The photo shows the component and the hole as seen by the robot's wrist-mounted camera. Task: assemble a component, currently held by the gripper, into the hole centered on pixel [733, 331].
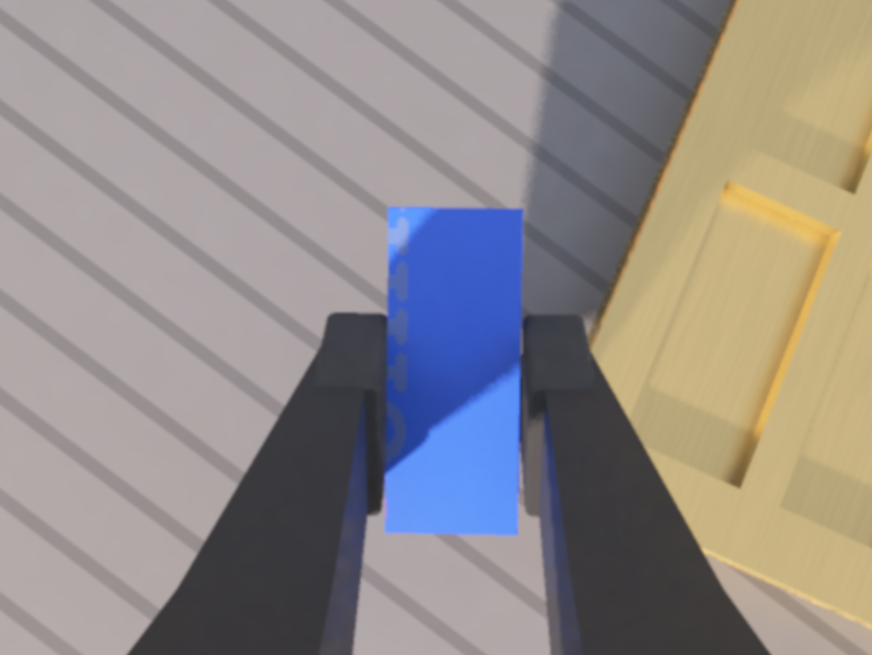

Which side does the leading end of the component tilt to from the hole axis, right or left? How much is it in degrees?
7° right

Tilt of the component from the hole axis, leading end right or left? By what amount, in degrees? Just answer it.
7° right

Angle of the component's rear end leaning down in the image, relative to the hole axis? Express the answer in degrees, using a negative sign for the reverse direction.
11

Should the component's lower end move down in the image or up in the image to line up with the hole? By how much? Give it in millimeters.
5 mm up

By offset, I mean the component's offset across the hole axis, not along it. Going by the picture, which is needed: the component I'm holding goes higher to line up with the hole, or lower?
higher

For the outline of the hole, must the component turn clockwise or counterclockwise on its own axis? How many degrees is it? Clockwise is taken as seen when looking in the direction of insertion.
23° clockwise

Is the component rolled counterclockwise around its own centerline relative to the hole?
yes

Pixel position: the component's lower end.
(463, 349)

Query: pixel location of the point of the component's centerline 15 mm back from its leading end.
(457, 361)

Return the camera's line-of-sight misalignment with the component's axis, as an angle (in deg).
7

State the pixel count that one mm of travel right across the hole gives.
5.7

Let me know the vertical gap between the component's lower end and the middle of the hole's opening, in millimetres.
12

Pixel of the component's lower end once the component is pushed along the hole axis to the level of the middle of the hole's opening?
(458, 355)

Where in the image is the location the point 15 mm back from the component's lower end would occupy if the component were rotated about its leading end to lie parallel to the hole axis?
(470, 341)
